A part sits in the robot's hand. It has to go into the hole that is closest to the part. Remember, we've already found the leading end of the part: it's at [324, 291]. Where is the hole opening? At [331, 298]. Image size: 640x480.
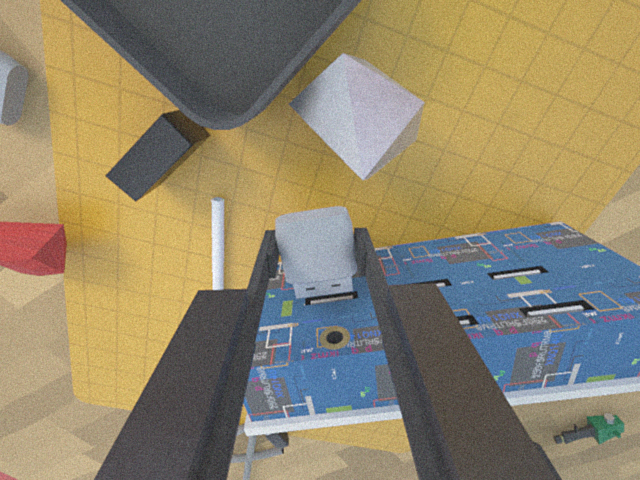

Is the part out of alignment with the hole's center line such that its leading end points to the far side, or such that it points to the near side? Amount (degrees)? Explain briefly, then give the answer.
If it were straight, the part would be seen about 53° from end-on
It's seen about 56° from end-on
Its tail end leans 56 - 53 = 3° to the far side, so its leading end points to the near side
So: 3° to the near side
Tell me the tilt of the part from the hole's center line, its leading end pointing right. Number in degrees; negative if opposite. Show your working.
Leading end at [324, 291]
30 mm back along its center line: [313, 228]
If it were straight, that would be at [313, 230]
The difference has a component of 0.5 px right
At about 2.55 px/mm, that's 0.5 / 2.55 = 0.2 mm
Its tail end leans asin(0.2 / 30) = 0° that way
So: 0
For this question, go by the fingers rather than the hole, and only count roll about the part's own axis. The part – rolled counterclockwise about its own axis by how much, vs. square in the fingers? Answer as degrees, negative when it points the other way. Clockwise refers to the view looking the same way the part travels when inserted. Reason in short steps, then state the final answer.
Across its leading end, its midline runs from [296, 295] to [352, 287]
Square in the fingers, that would run from [296, 295] to [352, 287]
So it's rolled about 0°
So: 0
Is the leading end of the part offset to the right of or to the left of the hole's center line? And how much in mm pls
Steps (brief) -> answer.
Leading end at [324, 291], hole at [331, 298]
Gap along the axis ≈ 8.8 mm
Pushed straight in, it lands at [327, 307]
Its miss has a component of 5.5 px left
Scale that way ≈ 2.19 px/mm
Offset = 5.5 / 2.19 = 2.5 mm
So: 2.5 mm left
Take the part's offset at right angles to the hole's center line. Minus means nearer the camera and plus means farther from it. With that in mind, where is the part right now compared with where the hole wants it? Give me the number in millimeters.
-5.8 mm
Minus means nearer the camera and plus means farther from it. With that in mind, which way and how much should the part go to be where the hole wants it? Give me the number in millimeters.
+5.8 mm
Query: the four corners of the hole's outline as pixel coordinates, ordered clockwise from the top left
[305, 297], [357, 290], [358, 298], [304, 305]
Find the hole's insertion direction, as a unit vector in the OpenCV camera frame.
[0.15, 0.87, 0.46]
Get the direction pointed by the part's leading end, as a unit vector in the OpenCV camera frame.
[0.15, 0.89, 0.42]
